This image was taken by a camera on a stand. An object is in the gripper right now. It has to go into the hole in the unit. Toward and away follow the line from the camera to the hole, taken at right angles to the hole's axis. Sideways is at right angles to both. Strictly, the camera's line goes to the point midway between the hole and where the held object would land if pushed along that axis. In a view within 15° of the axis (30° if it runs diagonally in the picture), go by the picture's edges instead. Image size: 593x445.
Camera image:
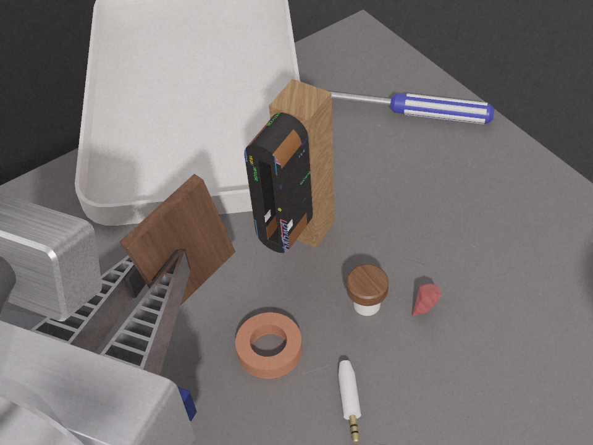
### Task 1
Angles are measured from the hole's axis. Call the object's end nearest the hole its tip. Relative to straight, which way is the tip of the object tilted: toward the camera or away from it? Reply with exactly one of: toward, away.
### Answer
toward
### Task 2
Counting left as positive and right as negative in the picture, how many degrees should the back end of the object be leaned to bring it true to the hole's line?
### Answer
-7°
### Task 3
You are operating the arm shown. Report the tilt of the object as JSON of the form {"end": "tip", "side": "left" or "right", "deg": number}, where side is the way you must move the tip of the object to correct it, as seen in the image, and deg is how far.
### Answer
{"end": "tip", "side": "left", "deg": 7}
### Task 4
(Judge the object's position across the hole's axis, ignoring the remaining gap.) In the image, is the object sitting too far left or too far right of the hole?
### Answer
Left
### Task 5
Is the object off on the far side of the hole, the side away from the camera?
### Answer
Yes
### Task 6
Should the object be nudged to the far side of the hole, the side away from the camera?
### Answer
No
